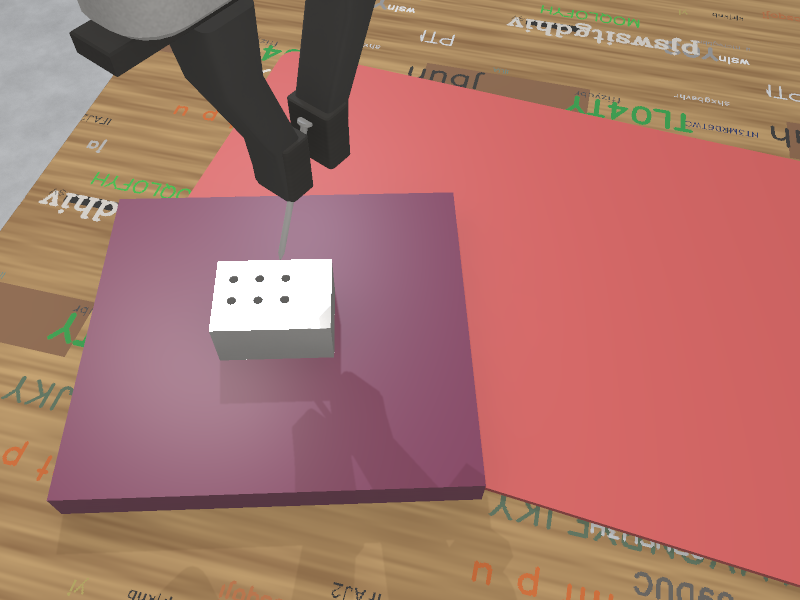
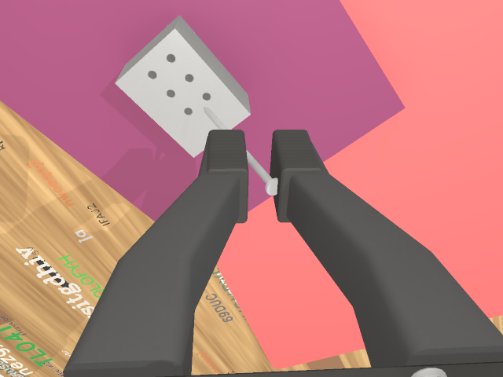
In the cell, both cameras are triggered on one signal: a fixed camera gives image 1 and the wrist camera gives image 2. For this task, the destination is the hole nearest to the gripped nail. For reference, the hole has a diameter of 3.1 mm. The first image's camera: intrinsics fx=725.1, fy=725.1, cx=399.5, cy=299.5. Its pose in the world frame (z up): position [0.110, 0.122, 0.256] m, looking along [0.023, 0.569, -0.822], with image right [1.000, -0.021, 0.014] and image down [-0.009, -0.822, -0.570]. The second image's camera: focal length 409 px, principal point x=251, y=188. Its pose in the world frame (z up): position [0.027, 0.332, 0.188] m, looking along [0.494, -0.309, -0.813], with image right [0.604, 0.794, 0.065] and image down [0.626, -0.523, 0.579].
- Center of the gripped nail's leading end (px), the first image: x=279, y=260
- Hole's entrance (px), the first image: x=285, y=278
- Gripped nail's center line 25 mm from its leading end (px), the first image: x=290, y=202
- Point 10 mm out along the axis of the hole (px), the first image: x=282, y=262
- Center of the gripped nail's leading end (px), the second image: x=204, y=107
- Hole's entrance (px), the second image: x=206, y=96
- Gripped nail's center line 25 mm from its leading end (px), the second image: x=230, y=136
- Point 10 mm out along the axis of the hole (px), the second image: x=205, y=107
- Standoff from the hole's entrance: 11.0 mm
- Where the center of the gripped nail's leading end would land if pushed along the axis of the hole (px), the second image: x=204, y=95
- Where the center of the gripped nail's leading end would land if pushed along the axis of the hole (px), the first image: x=283, y=278
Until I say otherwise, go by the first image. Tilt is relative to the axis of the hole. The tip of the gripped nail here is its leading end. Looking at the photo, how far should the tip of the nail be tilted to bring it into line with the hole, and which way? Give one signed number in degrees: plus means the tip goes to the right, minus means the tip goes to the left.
17°
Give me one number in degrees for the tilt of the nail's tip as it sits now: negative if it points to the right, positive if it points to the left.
+17°
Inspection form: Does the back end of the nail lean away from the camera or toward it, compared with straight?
The back end leans 14° away from the camera.
